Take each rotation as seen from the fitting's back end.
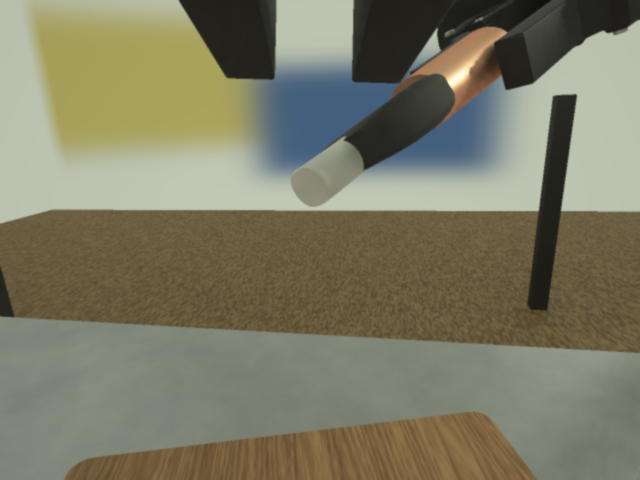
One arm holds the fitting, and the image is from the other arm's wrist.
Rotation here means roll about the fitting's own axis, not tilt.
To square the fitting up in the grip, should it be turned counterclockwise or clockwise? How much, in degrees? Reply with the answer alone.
15° counterclockwise
